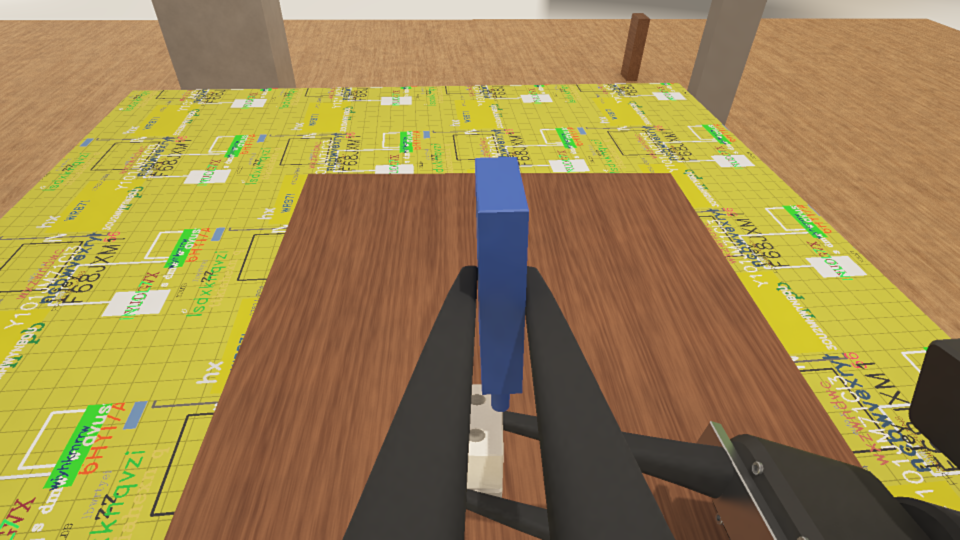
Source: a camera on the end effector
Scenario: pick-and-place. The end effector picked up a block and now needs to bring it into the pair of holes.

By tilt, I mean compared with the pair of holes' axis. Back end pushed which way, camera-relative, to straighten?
Away from the camera.

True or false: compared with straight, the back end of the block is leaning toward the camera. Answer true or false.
true

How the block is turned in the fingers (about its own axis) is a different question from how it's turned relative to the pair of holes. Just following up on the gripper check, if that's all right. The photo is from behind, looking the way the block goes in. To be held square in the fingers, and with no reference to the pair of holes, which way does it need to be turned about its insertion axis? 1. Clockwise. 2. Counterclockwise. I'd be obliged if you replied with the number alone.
1

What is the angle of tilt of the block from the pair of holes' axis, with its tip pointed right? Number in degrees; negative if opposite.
1

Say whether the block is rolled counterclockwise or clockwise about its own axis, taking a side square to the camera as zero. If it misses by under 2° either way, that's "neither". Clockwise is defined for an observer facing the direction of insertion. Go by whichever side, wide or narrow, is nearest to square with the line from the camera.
counterclockwise

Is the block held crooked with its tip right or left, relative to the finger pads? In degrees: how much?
right, 1°

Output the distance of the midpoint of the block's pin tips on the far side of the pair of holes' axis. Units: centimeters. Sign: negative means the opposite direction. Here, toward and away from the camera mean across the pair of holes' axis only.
0.31

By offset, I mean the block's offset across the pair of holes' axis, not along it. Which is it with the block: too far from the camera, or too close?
Too far from the camera, 3.1 mm.
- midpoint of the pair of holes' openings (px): [476, 416]
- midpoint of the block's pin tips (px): [498, 385]
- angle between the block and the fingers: 81°
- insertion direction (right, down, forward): [-0.01, 0.91, 0.42]
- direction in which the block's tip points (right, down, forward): [0.02, 0.83, 0.55]

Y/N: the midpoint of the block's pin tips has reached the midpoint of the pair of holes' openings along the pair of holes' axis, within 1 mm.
no
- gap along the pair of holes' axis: 1.05 cm
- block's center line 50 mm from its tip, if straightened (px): [502, 247]
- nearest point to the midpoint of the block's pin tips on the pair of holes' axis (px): [476, 390]
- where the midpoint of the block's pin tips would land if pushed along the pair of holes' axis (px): [498, 410]
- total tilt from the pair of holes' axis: 9°
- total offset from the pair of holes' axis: 0.80 cm
